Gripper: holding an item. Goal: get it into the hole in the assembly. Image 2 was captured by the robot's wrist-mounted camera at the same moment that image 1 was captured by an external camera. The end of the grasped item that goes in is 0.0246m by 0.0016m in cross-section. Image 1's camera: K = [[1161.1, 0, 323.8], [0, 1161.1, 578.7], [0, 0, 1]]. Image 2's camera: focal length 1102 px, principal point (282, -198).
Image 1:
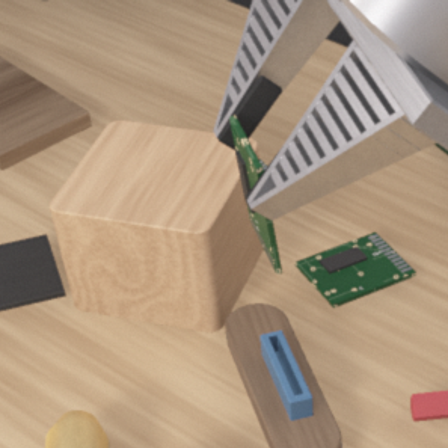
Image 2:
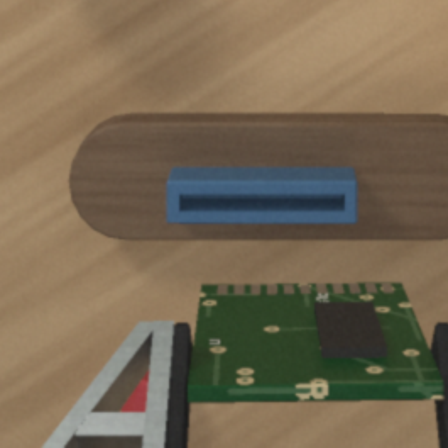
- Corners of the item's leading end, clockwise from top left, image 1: (250, 222), (256, 220), (282, 273), (276, 275)
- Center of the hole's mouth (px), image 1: (285, 364)
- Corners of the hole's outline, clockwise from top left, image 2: (179, 194), (344, 194), (344, 211), (179, 211)
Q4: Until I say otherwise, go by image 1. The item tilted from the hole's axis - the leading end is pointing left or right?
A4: Right
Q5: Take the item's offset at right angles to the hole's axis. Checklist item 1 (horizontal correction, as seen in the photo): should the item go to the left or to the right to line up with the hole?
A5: Right
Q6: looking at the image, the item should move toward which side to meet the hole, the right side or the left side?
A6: the right side
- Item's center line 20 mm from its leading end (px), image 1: (252, 178)
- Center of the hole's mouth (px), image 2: (261, 202)
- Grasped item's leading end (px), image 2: (301, 289)
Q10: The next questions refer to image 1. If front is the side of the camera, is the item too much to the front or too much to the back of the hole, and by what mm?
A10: Too much to the back, 5 mm.
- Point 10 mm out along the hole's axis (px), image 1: (283, 336)
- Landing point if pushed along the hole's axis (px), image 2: (298, 194)
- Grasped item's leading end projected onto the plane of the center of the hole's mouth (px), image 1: (275, 353)
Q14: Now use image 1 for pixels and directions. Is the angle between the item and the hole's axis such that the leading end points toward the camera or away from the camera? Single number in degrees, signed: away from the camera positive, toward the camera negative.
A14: -0.5
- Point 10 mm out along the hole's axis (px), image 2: (260, 226)
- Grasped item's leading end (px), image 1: (266, 247)
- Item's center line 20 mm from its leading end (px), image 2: (310, 352)
